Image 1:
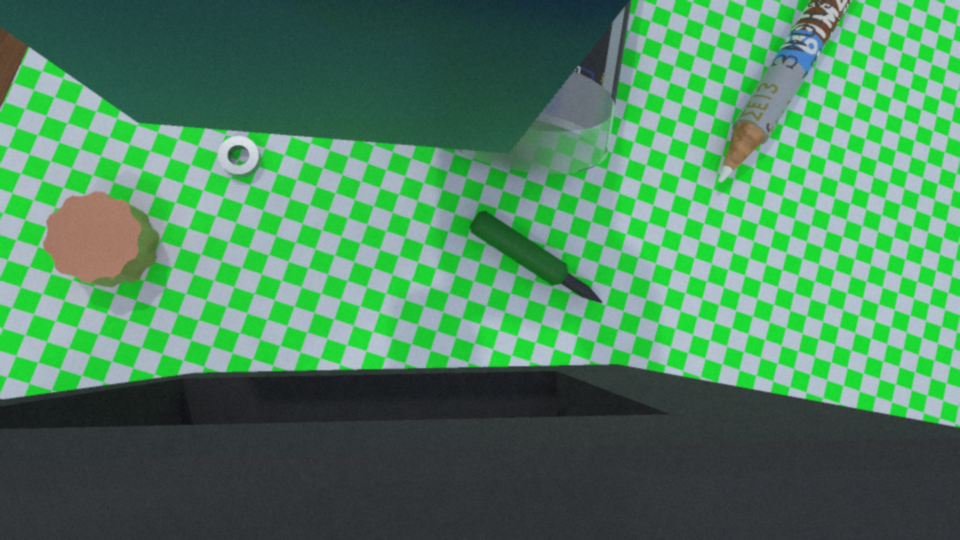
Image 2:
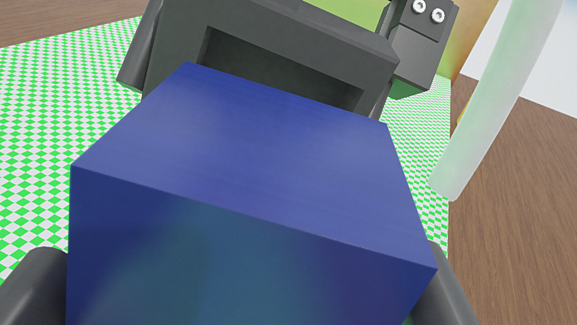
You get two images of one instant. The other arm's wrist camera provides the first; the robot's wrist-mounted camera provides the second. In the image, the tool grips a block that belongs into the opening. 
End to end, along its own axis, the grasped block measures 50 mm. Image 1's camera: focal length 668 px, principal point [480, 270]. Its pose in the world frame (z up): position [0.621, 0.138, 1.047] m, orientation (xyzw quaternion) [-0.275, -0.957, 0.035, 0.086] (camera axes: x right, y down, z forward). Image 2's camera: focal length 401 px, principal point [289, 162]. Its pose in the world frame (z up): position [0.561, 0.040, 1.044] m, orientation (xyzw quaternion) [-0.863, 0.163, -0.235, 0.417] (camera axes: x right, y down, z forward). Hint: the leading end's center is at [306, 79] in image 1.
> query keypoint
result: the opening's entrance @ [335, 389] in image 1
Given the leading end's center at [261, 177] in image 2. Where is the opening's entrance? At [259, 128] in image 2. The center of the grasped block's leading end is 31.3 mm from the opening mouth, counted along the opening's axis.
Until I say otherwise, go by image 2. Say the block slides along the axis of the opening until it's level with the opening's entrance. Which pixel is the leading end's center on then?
[269, 124]
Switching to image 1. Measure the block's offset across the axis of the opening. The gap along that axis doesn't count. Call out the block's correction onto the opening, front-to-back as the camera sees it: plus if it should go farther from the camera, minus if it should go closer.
+2.3 mm
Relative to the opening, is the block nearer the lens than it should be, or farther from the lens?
Nearer
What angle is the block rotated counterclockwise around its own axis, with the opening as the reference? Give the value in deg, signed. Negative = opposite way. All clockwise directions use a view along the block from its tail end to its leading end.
6
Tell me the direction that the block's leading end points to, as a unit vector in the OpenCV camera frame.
[-0.05, 1.00, -0.05]
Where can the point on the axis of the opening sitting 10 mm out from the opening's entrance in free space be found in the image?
[335, 290]
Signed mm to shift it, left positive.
-3.0 mm
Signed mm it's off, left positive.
3.0 mm
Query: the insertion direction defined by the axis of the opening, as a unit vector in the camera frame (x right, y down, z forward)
[0.02, 1.00, -0.10]
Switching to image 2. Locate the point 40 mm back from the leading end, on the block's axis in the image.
[233, 290]
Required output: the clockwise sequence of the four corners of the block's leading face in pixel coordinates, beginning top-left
[186, 60], [386, 123], [320, 267], [158, 222]
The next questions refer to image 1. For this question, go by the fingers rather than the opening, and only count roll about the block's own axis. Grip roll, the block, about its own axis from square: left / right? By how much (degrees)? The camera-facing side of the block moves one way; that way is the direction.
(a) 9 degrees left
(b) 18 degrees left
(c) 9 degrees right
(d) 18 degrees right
b
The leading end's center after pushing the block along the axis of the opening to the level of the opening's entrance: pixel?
[304, 392]
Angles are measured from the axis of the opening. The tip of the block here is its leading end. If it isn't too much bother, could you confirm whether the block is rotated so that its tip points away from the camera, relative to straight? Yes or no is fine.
Yes
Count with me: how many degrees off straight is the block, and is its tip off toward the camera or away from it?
3 degrees, away from the camera.
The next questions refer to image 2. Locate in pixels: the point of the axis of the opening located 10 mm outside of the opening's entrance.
[257, 143]
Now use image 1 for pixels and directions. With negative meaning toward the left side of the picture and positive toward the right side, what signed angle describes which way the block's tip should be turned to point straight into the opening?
+3°
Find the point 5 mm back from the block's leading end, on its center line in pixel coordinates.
[309, 30]
